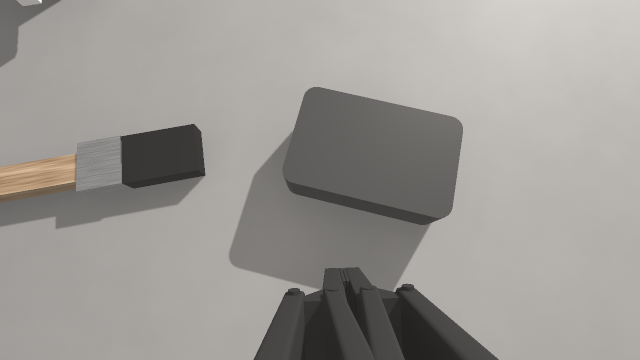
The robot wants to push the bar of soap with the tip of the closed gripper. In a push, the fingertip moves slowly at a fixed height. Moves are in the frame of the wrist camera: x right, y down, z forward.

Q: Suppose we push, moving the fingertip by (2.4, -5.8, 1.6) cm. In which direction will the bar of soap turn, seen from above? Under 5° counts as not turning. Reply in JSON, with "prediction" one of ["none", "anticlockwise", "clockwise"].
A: {"prediction": "anticlockwise"}

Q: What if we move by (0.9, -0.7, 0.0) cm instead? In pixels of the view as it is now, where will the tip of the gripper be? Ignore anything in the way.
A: (360, 278)

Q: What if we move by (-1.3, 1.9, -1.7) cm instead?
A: (318, 343)

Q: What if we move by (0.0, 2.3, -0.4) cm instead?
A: (343, 339)

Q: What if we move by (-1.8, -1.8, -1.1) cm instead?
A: (307, 262)

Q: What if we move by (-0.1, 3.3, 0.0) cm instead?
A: (341, 354)
